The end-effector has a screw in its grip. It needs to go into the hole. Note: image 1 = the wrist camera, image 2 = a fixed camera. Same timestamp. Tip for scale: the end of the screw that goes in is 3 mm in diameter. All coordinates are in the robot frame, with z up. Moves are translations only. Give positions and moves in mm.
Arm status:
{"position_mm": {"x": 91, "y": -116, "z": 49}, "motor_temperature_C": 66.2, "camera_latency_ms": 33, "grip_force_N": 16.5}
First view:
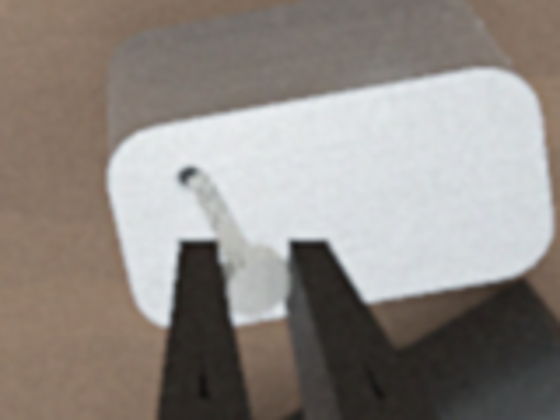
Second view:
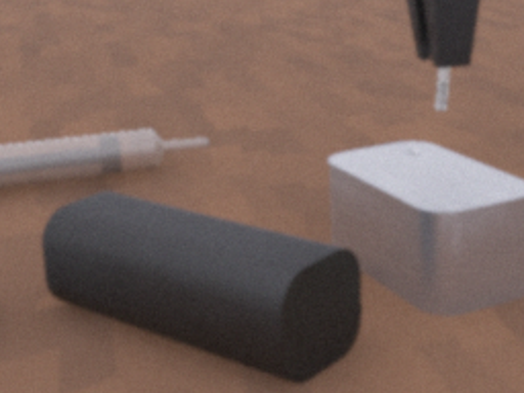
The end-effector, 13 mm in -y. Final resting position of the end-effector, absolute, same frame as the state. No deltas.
{"x": 91, "y": -129, "z": 49}
